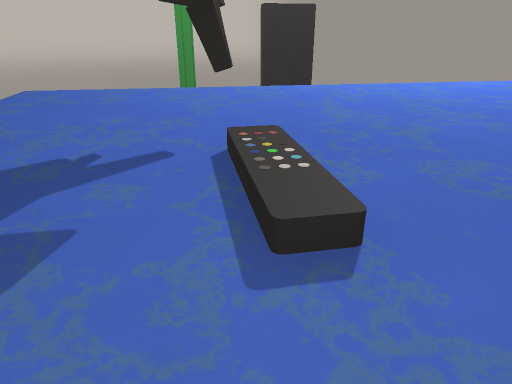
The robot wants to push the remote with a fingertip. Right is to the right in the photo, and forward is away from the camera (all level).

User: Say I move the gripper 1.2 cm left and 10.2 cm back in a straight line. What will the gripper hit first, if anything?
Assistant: Nothing
